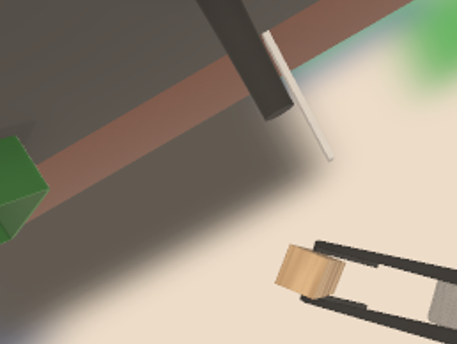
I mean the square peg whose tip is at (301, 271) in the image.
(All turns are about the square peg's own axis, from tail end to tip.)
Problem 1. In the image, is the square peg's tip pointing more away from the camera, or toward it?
toward

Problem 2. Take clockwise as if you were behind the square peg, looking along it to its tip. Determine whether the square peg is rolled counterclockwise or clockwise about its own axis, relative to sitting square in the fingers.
counterclockwise

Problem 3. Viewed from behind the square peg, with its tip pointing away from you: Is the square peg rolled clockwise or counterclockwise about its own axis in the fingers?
counterclockwise

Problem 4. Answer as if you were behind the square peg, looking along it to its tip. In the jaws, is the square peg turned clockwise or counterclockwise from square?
counterclockwise

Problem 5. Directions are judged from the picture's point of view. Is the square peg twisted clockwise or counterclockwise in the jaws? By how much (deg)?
clockwise, 7 degrees
